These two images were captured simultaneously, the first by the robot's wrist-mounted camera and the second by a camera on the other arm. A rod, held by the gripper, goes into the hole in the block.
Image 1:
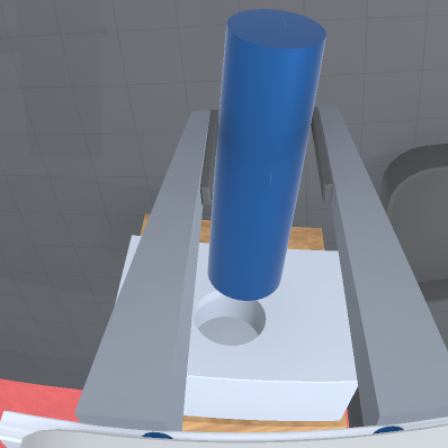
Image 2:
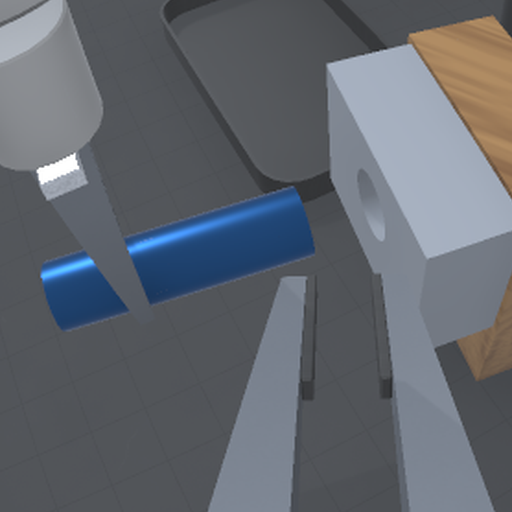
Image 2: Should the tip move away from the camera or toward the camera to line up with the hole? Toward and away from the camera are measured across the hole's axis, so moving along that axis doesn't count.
toward
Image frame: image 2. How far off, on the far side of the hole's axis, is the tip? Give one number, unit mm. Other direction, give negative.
4
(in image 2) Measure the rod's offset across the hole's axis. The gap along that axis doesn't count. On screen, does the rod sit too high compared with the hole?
Yes
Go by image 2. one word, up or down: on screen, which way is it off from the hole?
up
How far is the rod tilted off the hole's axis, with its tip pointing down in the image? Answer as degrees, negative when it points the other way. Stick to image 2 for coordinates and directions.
-1
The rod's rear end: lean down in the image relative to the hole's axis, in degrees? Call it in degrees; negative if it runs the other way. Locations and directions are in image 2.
1
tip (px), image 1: (244, 272)
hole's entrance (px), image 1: (230, 316)
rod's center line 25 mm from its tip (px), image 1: (250, 227)
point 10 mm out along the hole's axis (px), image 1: (231, 302)
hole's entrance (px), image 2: (370, 205)
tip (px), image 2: (303, 220)
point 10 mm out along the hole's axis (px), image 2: (347, 212)
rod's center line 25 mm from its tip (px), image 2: (242, 239)
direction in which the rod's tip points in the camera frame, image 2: [0.94, -0.29, 0.19]
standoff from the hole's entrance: 27 mm
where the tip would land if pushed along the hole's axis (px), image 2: (367, 201)
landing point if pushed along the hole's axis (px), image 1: (239, 312)
